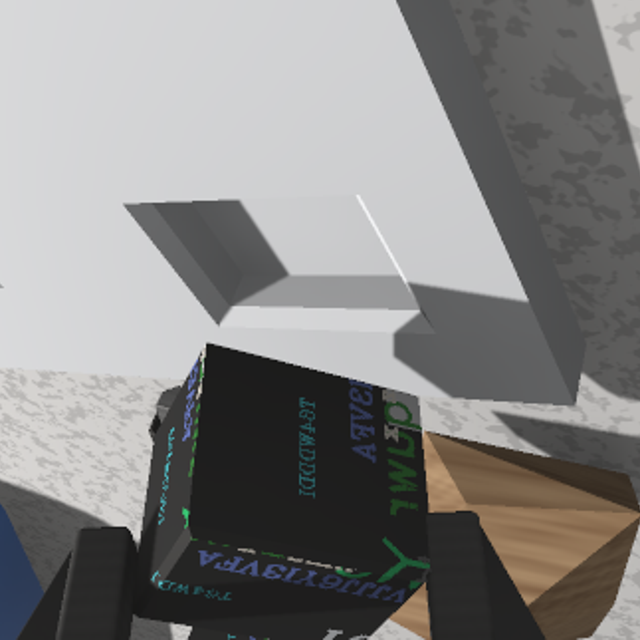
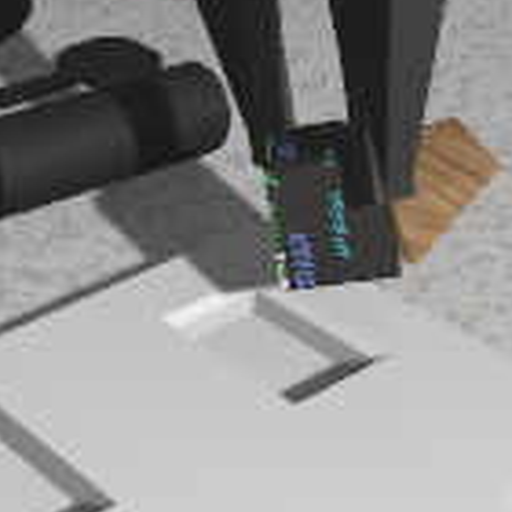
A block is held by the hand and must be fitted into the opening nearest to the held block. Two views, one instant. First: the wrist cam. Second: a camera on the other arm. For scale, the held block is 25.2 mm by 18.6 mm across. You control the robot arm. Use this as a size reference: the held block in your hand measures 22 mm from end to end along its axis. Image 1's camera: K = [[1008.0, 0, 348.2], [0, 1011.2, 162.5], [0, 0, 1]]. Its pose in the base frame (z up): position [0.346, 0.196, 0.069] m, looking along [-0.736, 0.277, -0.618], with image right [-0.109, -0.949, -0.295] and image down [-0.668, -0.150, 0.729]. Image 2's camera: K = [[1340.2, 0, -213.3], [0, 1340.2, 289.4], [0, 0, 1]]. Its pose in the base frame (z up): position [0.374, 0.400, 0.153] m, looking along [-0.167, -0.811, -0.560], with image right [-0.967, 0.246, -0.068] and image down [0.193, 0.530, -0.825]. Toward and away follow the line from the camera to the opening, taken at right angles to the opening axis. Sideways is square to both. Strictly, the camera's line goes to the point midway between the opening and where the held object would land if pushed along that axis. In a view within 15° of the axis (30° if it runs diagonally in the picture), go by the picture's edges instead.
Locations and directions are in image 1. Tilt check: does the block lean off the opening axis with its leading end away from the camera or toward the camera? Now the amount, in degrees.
away, 12.8 deg
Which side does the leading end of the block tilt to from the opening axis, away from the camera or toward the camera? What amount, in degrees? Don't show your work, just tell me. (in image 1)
away, 12.8 deg
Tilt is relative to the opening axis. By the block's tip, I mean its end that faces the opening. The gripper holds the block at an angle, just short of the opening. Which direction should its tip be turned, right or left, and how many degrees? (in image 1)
Right, 15.8 degrees
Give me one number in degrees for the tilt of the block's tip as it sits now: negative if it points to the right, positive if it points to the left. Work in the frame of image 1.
+15.8°
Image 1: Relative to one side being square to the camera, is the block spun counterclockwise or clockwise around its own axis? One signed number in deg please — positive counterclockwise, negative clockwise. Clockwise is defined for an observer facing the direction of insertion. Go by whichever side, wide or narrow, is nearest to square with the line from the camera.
-20.9
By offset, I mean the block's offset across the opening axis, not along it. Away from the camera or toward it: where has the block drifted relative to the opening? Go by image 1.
Away from it
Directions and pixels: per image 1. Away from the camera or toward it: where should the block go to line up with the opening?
Toward it
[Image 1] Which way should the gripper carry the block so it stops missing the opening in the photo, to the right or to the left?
It should carry it to the left.
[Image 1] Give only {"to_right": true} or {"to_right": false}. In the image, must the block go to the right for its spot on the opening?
{"to_right": false}
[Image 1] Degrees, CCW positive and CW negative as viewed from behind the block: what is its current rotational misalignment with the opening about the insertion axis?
-46.3°
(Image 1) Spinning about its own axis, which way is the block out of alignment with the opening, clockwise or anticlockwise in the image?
It's out clockwise.
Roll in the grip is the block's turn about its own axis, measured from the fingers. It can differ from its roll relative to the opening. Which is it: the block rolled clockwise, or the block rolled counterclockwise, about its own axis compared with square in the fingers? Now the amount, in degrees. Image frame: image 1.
clockwise, 26.6 deg
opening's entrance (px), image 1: (279, 269)
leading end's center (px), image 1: (284, 411)
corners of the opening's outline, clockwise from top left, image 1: (143, 214), (349, 208), (415, 323), (223, 318)
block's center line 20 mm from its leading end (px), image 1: (279, 580)
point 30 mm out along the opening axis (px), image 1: (174, 518)
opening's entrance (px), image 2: (274, 334)
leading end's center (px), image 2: (336, 261)
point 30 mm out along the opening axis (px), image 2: (299, 186)
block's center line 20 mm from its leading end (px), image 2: (320, 151)
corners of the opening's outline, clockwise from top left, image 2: (176, 319), (257, 281), (377, 351), (294, 394)
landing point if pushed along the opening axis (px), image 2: (326, 313)
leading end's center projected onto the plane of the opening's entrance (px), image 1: (315, 330)
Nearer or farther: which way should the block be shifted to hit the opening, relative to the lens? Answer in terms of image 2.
Nearer
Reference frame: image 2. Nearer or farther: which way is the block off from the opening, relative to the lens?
Farther
